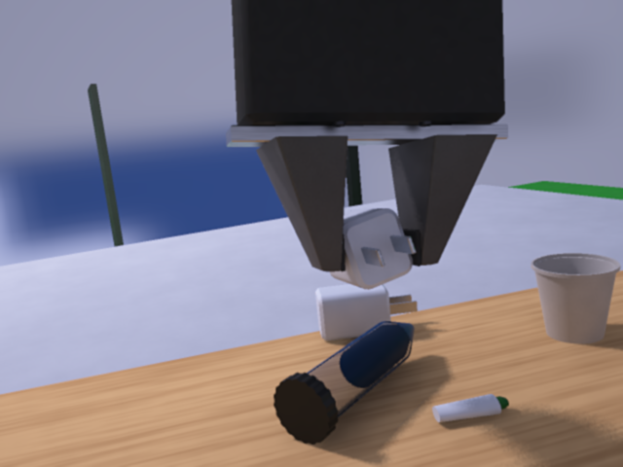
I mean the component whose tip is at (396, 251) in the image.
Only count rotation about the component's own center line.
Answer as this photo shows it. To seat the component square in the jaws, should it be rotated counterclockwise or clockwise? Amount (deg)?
Clockwise, 18 degrees
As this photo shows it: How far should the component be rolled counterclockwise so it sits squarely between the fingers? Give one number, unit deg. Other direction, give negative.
-18
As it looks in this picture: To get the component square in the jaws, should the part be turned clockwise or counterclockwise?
Clockwise
